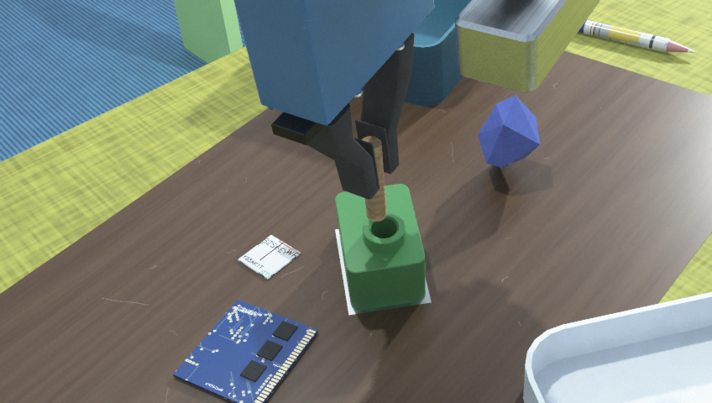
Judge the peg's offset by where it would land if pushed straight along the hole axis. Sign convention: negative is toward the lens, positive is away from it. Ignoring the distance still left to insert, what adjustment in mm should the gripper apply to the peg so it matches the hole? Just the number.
-5.3

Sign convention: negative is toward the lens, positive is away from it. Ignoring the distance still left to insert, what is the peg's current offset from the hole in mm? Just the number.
5.3

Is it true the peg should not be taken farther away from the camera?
Yes

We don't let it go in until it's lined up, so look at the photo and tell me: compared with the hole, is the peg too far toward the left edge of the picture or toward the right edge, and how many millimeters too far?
Toward the left edge, 3.1 mm

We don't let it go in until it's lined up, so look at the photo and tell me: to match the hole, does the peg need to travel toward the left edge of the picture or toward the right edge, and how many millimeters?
Toward the right edge, 3.1 mm
